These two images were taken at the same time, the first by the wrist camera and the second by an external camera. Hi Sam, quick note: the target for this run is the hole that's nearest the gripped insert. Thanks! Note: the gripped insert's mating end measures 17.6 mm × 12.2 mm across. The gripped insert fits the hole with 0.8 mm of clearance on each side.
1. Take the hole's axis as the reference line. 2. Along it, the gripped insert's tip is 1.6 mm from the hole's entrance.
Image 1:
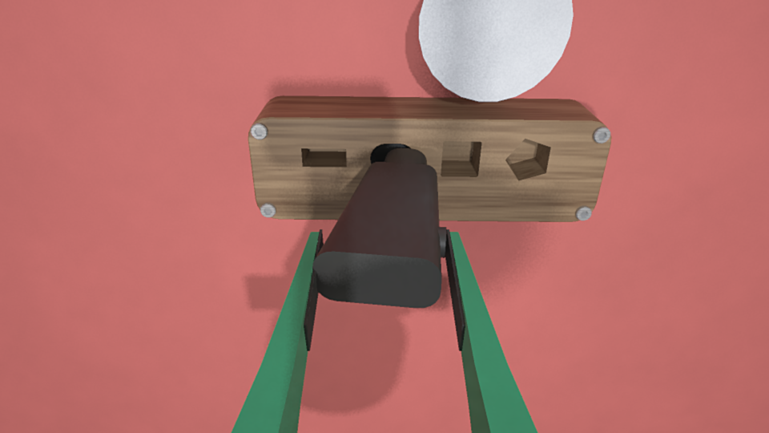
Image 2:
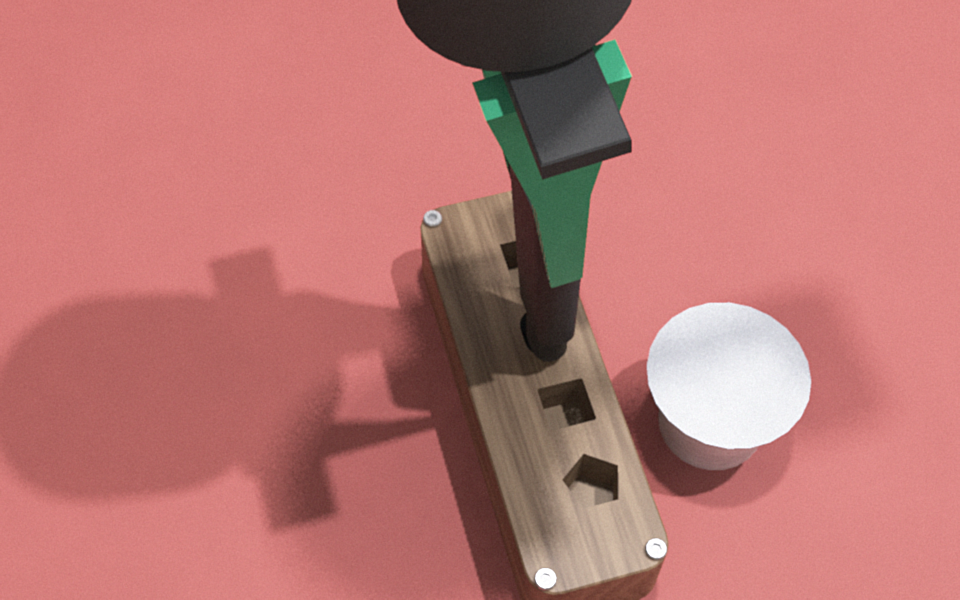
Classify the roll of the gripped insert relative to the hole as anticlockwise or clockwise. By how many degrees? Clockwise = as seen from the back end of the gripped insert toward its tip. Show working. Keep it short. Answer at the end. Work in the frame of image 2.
Across its tip, its midline runs from (531, 347) to (561, 339)
Matched to the hole, that would run from (531, 347) to (561, 340)
So it's rolled about 1° anticlockwise
=> anticlockwise, 1 degree
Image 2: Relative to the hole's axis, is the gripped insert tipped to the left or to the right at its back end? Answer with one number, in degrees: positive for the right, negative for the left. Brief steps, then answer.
Tip at (546, 343)
30 mm back along its center line: (547, 290)
If it were straight, that would be at (551, 300)
The difference has a component of 5.2 px to the left
At about 3.07 px/mm, that's 5.2 / 3.07 = 1.7 mm
Its back end leans asin(1.7 / 30) = 3° that way, so its tip points to the right
=> -3
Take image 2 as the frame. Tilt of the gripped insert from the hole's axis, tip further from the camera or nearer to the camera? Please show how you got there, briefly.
Tip at (546, 343)
30 mm back along its center line: (547, 290)
If it were straight, that would be at (551, 300)
The difference has a component of 10.0 px further from the camera
At about 2.64 px/mm, that's 10.0 / 2.64 = 3.8 mm
Its back end leans asin(3.8 / 30) = 7° that way, so its tip points nearer to the camera
=> nearer
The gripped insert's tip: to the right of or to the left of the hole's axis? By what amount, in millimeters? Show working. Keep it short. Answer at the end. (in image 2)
Tip at (546, 343), hole at (541, 331)
Gap along the axis ≈ 1.6 mm
Pushed straight in, it lands at (546, 345)
Its miss has a component of 6.3 px to the right
Scale that way ≈ 2.89 px/mm
Offset = 6.3 / 2.89 = 2.2 mm
=> right, 2.2 mm
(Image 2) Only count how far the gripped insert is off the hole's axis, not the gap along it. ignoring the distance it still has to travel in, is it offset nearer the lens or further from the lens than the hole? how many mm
nearer the lens, 5.4 mm
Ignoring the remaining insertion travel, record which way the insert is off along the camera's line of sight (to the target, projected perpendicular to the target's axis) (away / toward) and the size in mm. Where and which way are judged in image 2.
Toward, 5.4 mm
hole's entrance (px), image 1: (392, 158)
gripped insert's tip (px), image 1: (406, 160)
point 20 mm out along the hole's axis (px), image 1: (393, 178)
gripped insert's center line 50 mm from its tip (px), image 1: (391, 218)
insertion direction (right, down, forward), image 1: [0.00, -0.49, 0.87]
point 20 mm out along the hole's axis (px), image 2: (544, 303)
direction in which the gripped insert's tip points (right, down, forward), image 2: [0.03, 0.61, 0.79]
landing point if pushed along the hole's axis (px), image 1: (406, 158)
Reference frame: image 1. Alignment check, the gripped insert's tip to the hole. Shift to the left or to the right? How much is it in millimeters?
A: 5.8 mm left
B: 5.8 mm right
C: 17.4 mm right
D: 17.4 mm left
A
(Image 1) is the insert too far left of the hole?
no
